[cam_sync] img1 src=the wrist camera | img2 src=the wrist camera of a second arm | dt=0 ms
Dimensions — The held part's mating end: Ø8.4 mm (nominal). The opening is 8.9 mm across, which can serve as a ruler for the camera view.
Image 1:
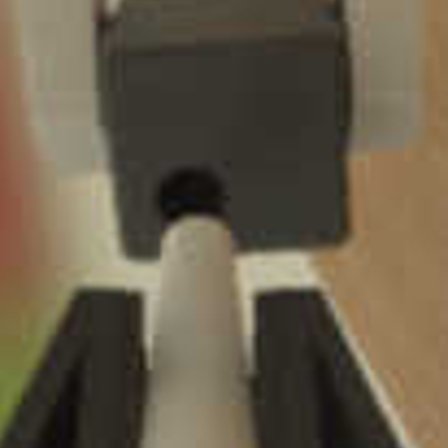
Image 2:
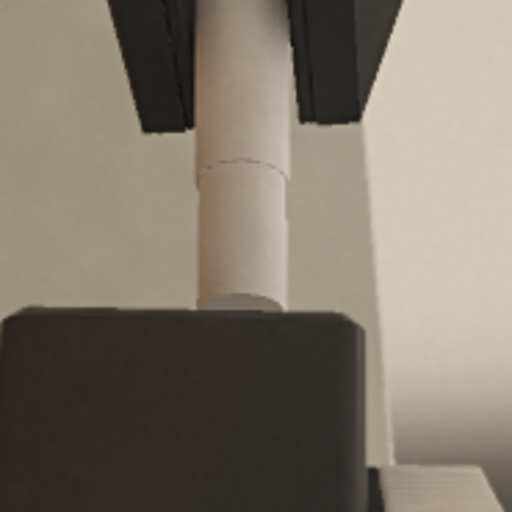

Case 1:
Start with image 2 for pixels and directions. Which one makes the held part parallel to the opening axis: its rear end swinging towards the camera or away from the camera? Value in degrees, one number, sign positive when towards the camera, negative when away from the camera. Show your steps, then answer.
Tip at (241, 312)
30 mm back along its center line: (242, 44)
If it were straight, that would be at (249, 47)
The difference has a component of 2.6 px towards the camera
At about 6.05 px/mm, that's 2.6 / 6.05 = 0.4 mm
Its rear end leans asin(0.4 / 30) = 1° that way, so its tip points away from the camera
So: -1
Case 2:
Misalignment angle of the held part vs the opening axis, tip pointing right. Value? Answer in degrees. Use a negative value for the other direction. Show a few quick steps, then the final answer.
Tip at (241, 312)
30 mm back along its center line: (242, 44)
If it were straight, that would be at (249, 47)
The difference has a component of 7.1 px left
At about 9.85 px/mm, that's 7.1 / 9.85 = 0.7 mm
Its rear end leans asin(0.7 / 30) = 1° that way, so its tip points right
So: 1
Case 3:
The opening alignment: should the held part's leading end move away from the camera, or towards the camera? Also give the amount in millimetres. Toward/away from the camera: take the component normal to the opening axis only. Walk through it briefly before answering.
Image 2: tip at (241, 312), opening at (248, 398)
Image 1: tip at (198, 249), opening at (191, 201)
Let g be the gap along the axis, d the offset away from image 2's camera, and s the offset to the right in image 2
s ≈ -0.8 mm
In image 2 it looks 8.1 mm out along the axis: 0.92 g - 0.39 d = 8.1
In image 1 it looks 5.5 mm out along the axis: 0.38 g + 0.91 d + 0.17 s = 5.5
Solving: g = 9.7 mm, d = 2.1 mm
So: Towards, 2.1 mm
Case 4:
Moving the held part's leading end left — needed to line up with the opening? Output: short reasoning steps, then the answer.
Tip at (241, 312), opening at (248, 398)
Gap along the axis ≈ 9.7 mm
Pushed straight in, it lands at (239, 407)
Its miss has a component of 9.1 px left
Scale that way ≈ 10.98 px/mm
Offset = 9.1 / 10.98 = 0.8 mm
So: No
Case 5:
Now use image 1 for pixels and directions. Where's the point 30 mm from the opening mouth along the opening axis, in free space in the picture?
(183, 311)
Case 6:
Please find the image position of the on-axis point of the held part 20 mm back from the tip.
(198, 325)
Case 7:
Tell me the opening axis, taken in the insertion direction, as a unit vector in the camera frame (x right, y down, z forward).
[0.02, -0.44, 0.90]
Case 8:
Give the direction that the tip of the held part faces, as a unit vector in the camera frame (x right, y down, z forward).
[0.00, -0.42, 0.91]
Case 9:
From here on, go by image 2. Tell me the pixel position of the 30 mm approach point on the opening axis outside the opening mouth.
(255, 116)
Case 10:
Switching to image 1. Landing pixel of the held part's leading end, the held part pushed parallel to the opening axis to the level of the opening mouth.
(200, 216)
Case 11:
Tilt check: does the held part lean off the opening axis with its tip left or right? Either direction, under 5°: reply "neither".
neither
